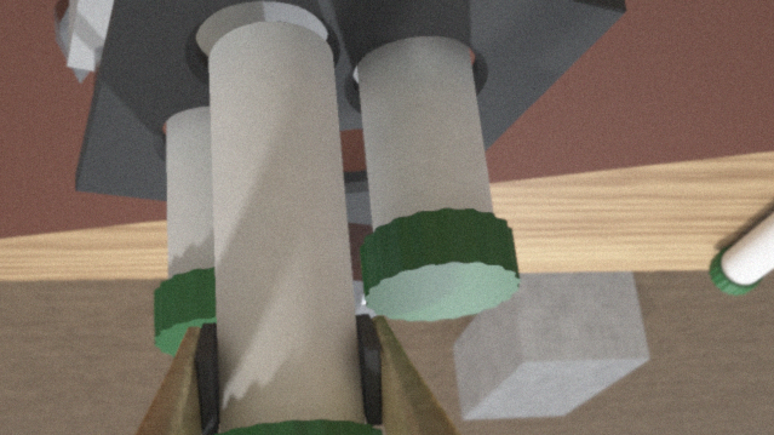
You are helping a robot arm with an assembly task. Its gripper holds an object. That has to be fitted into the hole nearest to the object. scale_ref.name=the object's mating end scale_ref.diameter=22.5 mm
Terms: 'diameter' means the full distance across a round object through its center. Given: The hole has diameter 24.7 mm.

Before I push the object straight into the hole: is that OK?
No. Move the object 1 mm left and 2 mm to the far side. Then slide it straight in.
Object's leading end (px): (271, 58)
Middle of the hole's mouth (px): (263, 54)
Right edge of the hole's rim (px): (329, 52)
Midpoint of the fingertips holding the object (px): (288, 354)
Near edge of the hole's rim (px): (260, 9)
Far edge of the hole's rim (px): (265, 94)
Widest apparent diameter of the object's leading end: 111 px
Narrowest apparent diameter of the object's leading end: 70 px
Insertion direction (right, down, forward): [-0.08, -0.94, 0.33]
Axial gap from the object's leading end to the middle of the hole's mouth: 2 mm
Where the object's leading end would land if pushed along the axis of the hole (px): (270, 49)
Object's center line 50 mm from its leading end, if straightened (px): (286, 315)
